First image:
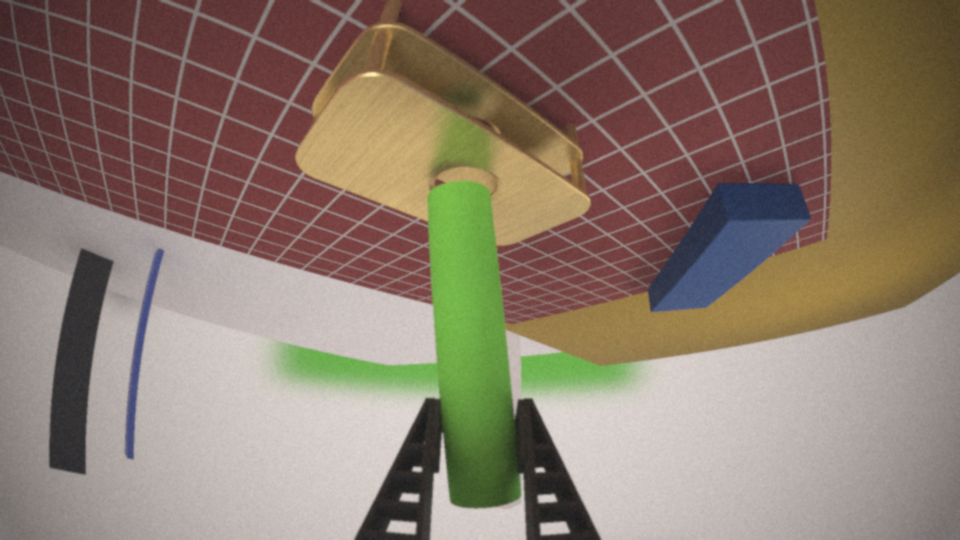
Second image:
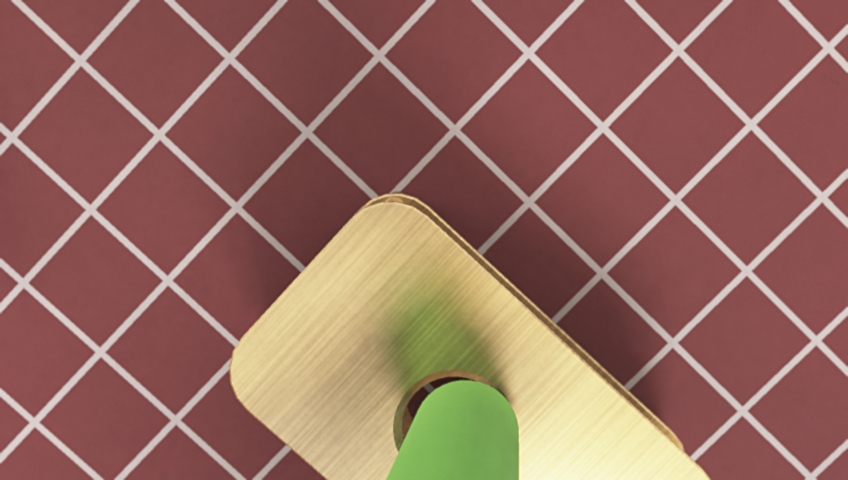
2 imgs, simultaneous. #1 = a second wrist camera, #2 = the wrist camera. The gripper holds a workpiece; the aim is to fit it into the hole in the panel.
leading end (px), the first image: (458, 196)
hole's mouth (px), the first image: (466, 188)
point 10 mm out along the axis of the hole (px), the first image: (465, 213)
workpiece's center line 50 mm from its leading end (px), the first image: (471, 344)
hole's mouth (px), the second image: (454, 429)
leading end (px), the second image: (466, 432)
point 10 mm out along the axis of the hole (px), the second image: (455, 446)
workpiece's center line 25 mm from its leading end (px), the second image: (457, 470)
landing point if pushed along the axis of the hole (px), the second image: (465, 427)
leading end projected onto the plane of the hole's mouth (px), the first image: (459, 189)
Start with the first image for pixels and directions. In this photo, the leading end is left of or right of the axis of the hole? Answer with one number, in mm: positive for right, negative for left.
-2.4
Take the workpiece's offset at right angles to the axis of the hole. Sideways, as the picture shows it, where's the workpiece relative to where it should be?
Too far left
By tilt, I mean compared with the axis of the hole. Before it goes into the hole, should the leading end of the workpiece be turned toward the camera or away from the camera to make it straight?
away
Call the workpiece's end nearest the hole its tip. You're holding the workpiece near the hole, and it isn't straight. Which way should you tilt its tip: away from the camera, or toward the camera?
away
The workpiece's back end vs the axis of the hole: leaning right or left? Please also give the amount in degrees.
right, 5.8°
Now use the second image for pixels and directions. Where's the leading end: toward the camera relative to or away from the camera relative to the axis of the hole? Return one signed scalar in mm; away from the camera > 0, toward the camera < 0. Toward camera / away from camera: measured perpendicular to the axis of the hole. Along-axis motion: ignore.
-0.1
